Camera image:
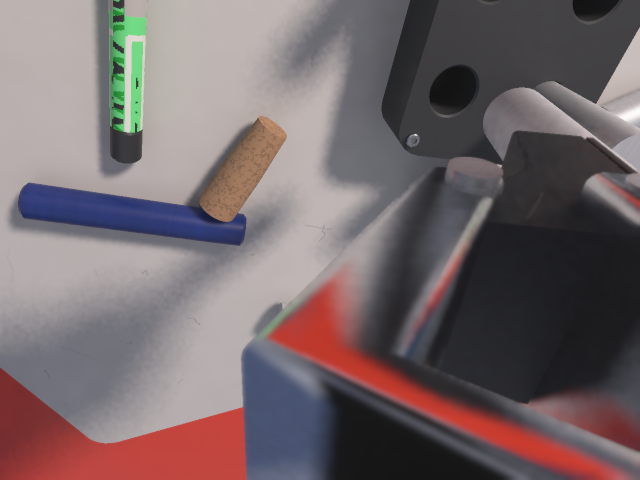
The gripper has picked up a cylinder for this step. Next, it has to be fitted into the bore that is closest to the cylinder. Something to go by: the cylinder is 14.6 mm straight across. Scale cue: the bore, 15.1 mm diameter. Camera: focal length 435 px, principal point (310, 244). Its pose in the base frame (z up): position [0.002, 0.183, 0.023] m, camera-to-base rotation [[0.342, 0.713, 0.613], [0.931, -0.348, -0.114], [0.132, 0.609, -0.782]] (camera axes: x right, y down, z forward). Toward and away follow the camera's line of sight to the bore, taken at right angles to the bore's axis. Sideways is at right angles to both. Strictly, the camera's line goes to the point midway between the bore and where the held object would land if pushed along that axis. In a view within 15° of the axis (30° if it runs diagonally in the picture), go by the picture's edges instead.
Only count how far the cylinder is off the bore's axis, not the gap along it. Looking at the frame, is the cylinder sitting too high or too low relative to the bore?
Too high
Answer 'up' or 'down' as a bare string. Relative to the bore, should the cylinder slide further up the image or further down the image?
down
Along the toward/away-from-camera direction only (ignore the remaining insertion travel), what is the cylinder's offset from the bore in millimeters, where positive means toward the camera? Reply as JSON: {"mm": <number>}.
{"mm": 2.9}
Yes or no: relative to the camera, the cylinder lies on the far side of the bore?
No
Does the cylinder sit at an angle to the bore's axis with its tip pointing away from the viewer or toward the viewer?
away
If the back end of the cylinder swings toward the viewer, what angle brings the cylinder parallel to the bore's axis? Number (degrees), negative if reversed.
-14
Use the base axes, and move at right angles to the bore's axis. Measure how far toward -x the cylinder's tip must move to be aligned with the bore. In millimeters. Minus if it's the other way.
-4.9
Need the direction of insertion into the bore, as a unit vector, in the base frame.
[0.00, 0.00, -1.00]
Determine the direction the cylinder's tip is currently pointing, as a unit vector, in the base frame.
[0.16, 0.20, -0.97]
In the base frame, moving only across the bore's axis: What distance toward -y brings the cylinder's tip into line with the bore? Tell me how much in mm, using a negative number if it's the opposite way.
1.9
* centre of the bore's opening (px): (453, 92)
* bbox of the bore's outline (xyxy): [429, 66, 477, 115]
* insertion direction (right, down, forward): [-0.13, -0.61, 0.78]
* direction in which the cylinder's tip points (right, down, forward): [0.11, -0.54, 0.83]
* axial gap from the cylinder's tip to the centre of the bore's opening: 34.8 mm
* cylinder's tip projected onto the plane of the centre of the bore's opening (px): (457, 74)
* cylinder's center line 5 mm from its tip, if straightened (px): (525, 127)
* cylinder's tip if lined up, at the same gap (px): (508, 139)
